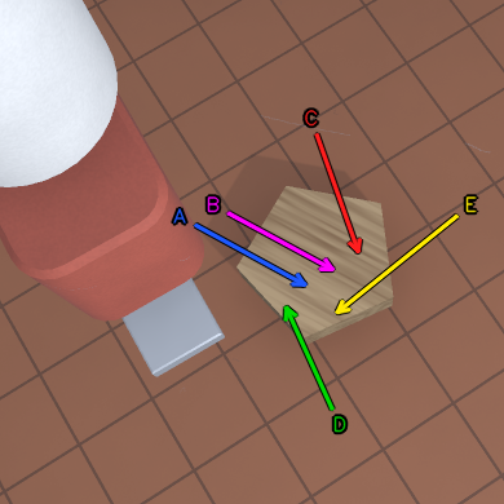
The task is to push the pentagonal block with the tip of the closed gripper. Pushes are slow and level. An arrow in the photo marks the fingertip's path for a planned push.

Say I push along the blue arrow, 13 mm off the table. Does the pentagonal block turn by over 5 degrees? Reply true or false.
true
